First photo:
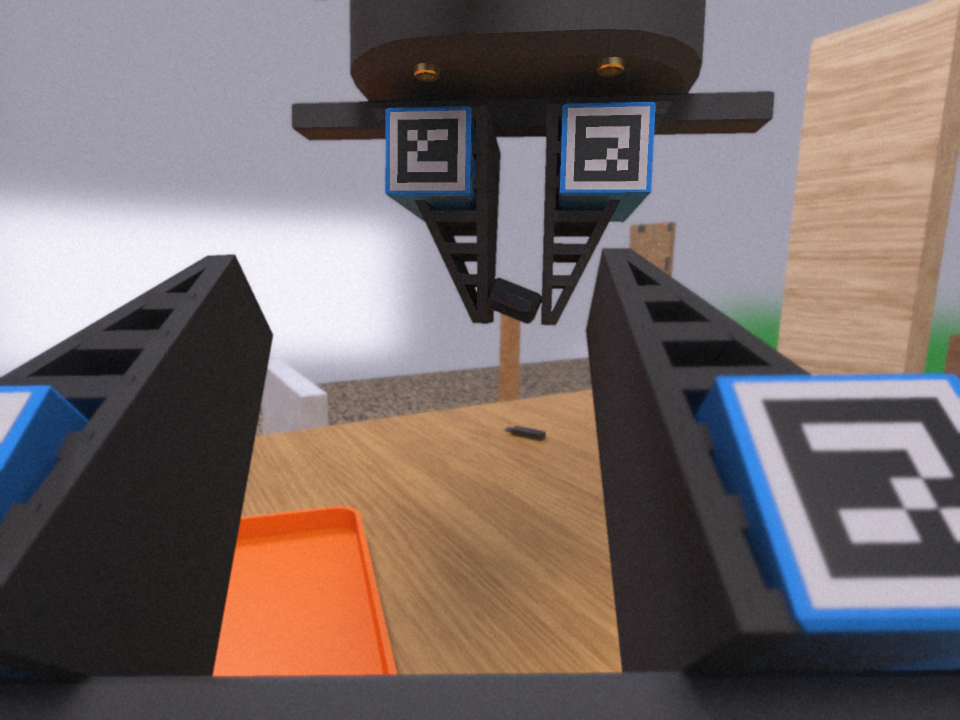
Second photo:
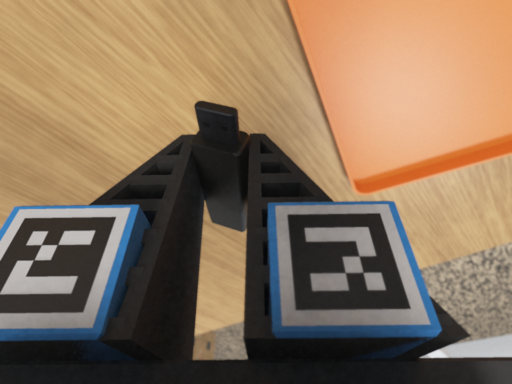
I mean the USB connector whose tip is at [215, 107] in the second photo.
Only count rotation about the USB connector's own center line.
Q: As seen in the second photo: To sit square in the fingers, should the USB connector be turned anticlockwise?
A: Yes
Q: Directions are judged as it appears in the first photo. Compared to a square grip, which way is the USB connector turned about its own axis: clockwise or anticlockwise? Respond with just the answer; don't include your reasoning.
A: Clockwise
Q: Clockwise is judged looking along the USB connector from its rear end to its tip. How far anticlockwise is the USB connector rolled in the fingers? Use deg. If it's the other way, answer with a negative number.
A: +21
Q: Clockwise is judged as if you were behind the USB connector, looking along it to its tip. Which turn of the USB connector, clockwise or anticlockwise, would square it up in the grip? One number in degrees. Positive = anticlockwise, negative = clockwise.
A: -21
